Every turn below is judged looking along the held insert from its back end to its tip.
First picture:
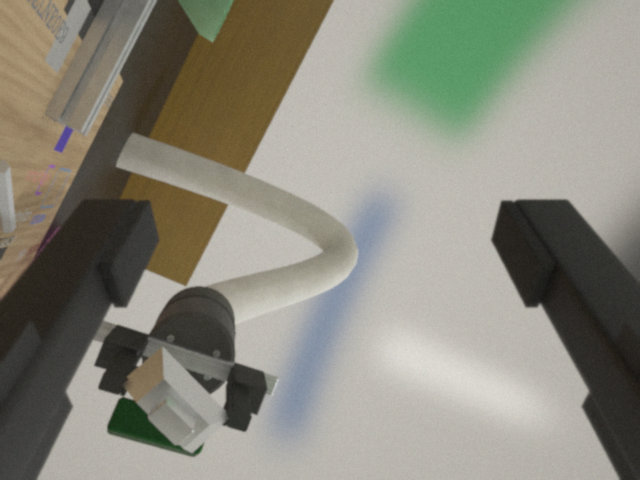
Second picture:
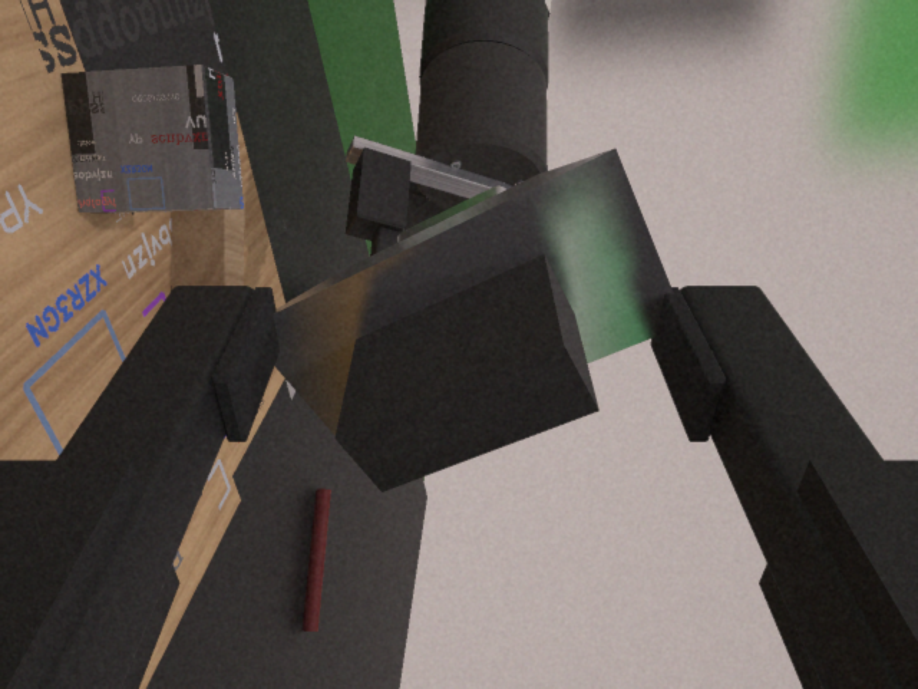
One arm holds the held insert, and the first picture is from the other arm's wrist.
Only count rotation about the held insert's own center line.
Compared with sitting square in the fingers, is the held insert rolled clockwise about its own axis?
no
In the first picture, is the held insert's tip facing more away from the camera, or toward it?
toward
